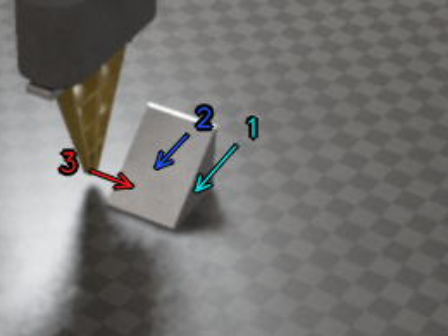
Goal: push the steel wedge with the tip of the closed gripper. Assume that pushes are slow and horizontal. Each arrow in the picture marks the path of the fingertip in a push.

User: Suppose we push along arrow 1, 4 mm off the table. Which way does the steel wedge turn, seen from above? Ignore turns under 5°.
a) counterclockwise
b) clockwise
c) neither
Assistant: b
